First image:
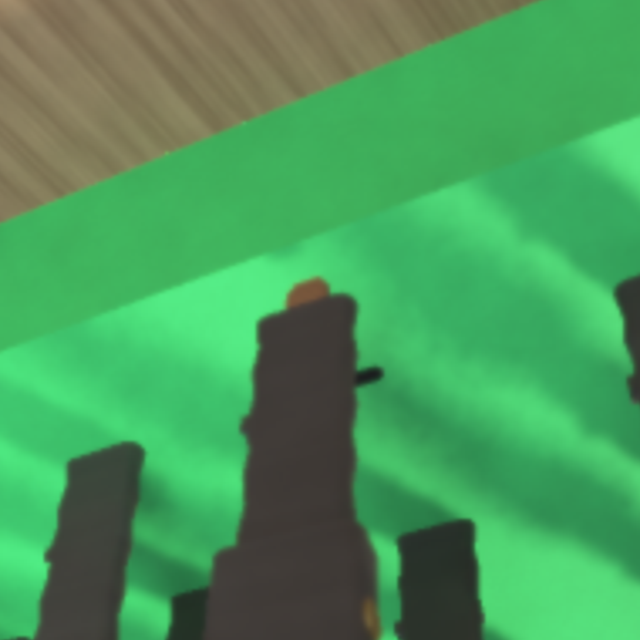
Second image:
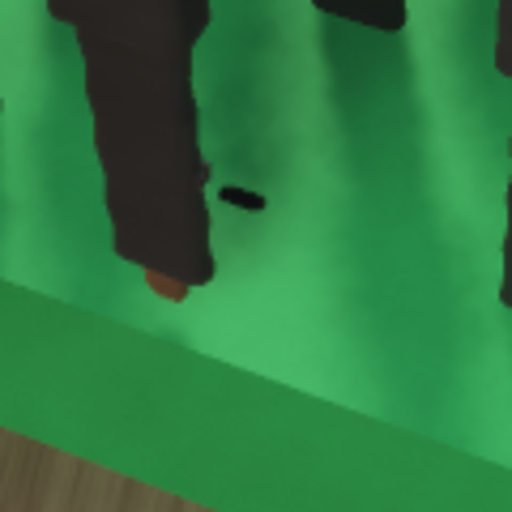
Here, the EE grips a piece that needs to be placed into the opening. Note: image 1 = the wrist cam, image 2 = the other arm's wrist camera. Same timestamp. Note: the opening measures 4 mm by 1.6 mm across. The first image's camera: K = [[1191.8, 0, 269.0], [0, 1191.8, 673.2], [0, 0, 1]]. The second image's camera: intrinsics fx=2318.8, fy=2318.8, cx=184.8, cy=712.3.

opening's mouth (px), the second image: [242, 198]
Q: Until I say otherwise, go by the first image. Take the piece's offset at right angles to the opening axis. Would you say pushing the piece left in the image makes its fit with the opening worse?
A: Yes
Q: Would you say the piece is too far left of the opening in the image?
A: Yes
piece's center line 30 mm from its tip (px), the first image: [295, 553]
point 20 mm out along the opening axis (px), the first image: [364, 541]
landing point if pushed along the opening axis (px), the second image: [171, 313]
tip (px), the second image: [169, 293]
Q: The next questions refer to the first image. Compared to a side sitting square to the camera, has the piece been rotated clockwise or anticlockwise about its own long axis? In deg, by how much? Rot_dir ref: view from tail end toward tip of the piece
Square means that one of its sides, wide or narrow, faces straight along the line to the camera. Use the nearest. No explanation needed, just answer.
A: anticlockwise, 23.0°
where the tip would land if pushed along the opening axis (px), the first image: [308, 266]
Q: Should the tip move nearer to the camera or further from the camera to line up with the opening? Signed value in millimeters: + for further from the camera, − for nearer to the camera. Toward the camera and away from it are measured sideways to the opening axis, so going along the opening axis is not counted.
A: 11.5
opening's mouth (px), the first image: [361, 377]
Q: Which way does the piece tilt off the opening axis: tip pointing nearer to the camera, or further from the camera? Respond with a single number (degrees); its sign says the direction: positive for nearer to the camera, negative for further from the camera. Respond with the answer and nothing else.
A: -1.0
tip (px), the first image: [308, 284]
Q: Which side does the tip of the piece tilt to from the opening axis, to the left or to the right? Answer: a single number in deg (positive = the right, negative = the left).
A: 0.7
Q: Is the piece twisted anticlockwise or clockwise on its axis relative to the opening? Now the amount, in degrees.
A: clockwise, 1.8°
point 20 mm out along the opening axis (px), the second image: [227, 16]
